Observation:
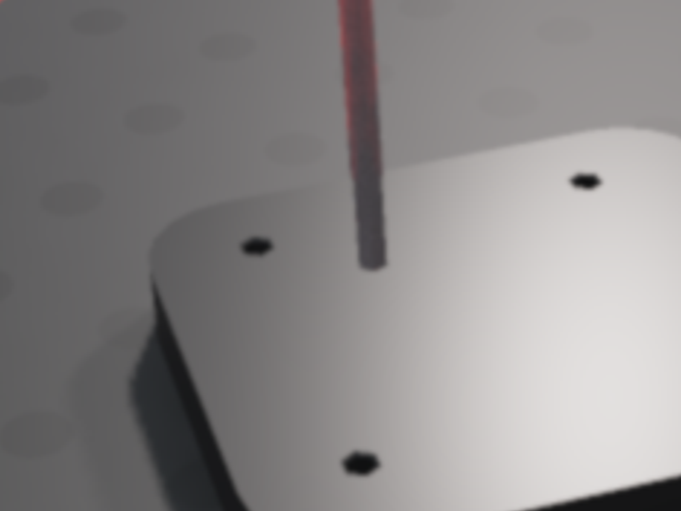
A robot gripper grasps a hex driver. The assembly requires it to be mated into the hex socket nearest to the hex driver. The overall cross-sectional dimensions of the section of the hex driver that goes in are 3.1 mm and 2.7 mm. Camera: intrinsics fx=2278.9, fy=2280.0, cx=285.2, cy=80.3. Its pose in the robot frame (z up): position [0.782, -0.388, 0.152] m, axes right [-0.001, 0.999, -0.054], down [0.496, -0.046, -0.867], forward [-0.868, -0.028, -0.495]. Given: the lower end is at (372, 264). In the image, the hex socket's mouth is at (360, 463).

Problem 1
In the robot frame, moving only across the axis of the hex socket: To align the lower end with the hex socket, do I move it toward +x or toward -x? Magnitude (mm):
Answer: +x, 1.9 mm
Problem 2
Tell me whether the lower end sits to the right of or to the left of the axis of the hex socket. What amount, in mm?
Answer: Right, 2.0 mm
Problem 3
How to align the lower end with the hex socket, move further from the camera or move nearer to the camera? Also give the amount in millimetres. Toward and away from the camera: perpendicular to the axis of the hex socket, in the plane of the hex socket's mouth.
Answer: Nearer, 1.9 mm
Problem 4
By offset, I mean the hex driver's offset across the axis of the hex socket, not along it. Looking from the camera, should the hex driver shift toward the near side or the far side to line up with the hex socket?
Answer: Near side
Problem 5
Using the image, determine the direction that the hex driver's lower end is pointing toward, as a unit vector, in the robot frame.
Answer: [-0.01, 0.02, -1.00]
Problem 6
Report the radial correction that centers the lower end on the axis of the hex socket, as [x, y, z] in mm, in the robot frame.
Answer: [1.9, -2.0, 0.0]
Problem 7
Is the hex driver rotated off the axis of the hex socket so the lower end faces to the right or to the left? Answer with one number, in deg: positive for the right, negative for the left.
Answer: 1
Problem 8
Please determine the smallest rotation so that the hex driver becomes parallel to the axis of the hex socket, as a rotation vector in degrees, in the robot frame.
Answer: [-1, 0, 0]
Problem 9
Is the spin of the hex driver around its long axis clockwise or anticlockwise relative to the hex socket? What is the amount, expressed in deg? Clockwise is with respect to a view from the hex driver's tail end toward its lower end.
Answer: Hard to tell from this view: probably between 42 degrees clockwise and 8 degrees clockwise. I'd look again from closer, or from another side.
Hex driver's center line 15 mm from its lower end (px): (363, 127)
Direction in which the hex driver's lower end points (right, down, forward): [0.07, 0.86, 0.50]
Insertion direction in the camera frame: [0.05, 0.87, 0.50]
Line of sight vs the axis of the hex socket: 51 degrees
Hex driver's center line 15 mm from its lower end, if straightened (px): (367, 126)
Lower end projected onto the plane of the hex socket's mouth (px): (380, 450)
